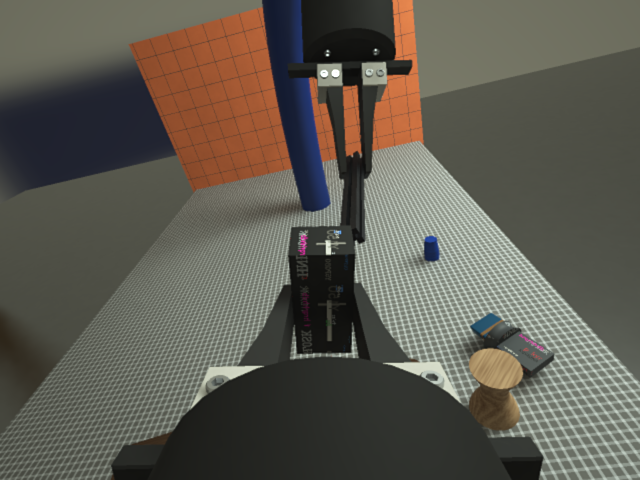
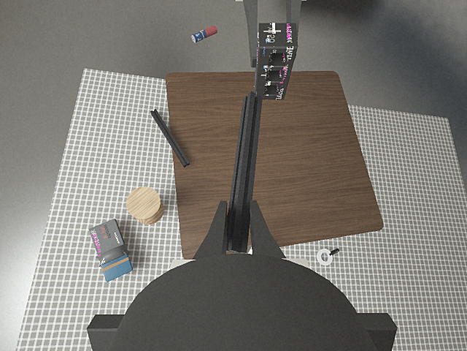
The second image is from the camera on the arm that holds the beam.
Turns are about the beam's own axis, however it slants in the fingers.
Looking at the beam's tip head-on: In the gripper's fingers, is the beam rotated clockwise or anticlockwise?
Anticlockwise

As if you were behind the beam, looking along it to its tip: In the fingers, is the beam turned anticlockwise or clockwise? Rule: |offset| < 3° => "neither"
Clockwise

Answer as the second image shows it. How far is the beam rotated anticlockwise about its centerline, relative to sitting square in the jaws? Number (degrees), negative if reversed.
-31
